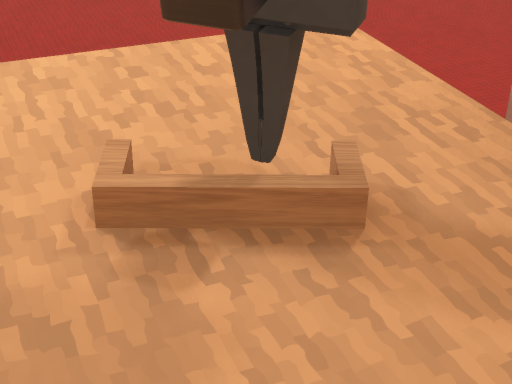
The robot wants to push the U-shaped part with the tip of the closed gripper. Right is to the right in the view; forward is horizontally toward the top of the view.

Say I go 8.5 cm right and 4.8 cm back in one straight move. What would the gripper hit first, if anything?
The U-shaped part
